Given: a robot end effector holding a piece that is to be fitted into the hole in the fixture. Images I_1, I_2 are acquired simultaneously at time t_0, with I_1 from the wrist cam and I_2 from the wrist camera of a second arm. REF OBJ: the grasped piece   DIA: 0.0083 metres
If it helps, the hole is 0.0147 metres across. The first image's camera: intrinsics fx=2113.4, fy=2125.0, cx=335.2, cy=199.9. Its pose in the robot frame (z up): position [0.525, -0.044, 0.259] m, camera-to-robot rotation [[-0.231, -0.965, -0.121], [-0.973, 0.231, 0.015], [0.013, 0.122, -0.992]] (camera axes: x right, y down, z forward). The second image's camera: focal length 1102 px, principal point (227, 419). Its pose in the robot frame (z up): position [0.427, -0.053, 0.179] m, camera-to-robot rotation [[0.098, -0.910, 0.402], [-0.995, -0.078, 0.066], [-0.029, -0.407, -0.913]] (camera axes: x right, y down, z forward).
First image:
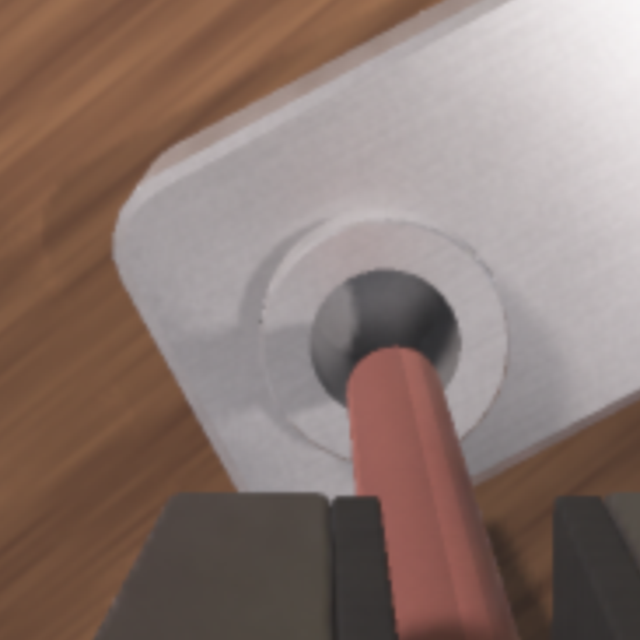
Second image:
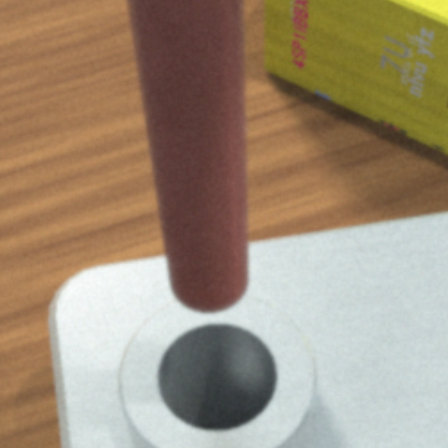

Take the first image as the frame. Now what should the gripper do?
It's lined up and straight, so guide it straight in.
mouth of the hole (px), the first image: (385, 344)
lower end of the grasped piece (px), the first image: (394, 394)
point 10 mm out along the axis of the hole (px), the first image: (389, 365)
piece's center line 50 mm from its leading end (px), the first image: (427, 564)
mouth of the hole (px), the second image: (217, 376)
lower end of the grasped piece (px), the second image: (209, 278)
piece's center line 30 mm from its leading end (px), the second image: (192, 78)
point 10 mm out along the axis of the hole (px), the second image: (214, 337)
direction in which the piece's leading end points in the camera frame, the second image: [0.03, 0.41, 0.91]
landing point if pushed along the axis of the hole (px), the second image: (217, 376)
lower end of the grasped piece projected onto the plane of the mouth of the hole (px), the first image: (385, 344)
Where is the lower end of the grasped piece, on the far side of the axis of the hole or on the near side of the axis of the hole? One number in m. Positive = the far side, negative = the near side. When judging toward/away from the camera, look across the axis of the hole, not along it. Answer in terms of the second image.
0.0000
